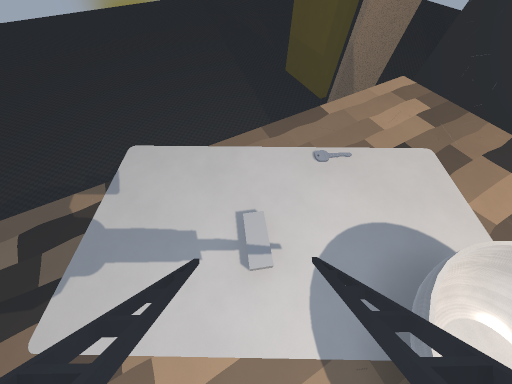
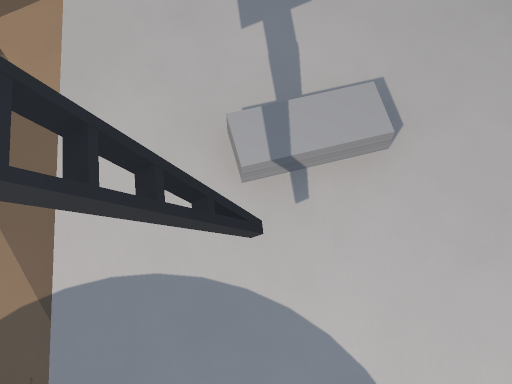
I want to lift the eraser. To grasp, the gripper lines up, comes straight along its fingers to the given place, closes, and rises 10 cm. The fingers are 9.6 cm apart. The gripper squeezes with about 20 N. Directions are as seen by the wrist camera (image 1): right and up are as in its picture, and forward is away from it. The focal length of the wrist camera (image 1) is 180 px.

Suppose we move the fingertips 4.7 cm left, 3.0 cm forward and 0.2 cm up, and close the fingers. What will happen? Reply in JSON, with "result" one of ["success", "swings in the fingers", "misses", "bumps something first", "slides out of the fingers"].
{"result": "bumps something first"}

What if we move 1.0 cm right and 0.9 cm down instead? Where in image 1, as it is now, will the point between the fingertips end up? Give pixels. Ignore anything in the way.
(267, 270)

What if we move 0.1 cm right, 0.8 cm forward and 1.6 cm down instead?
(256, 275)

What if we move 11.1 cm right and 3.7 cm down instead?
(386, 303)
